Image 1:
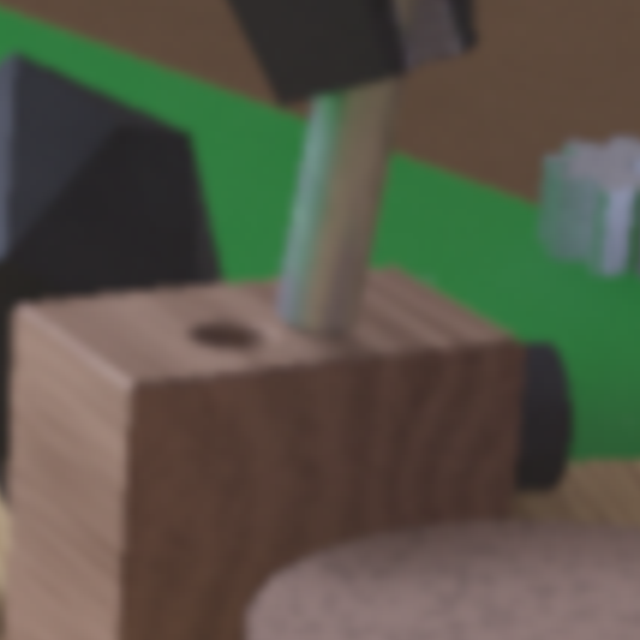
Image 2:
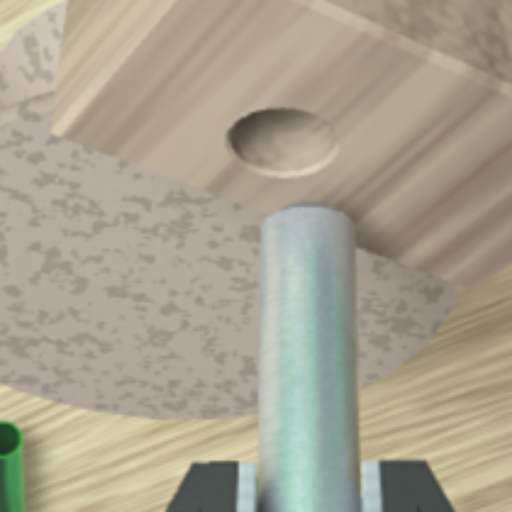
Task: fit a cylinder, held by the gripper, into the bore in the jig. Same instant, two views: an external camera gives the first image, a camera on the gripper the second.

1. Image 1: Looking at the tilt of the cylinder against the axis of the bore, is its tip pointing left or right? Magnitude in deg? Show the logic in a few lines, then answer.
Tip at (315, 327)
20 mm back along its center line: (349, 147)
If it were straight, that would be at (327, 142)
The difference has a component of 22.0 px right
At about 9.74 px/mm, that's 22.0 / 9.74 = 2.3 mm
Its tail end leans asin(2.3 / 20) = 7° that way, so its tip points left
So: left, 7°
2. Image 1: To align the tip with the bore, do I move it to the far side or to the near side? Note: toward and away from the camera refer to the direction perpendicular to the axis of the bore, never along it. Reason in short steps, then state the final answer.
Image 1: tip at (315, 327), bore at (233, 335)
Image 2: tip at (308, 217), bore at (282, 143)
Let g be the gap along the axis, d the offset away from image 1's camera, and s the offset to the right in image 1
s ≈ 8.5 mm
In image 1 it looks 1.3 mm out along the axis: 0.95 g + 0.31 d = 1.3
In image 2 it looks 2.6 mm across the axis (right is positive): 0.87 d + 0.5 s = 2.6
Solving: g = 2.0 mm, d = -1.9 mm
So: far side
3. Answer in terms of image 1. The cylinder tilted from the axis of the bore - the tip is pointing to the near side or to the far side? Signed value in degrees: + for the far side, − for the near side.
2
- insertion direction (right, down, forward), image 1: [-0.05, 0.92, 0.40]
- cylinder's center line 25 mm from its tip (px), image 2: (309, 478)
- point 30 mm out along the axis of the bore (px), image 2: (273, 449)
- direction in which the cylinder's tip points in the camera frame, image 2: [-0.02, -0.87, 0.50]
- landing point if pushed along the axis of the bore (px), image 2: (308, 198)
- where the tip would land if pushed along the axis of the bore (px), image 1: (313, 346)
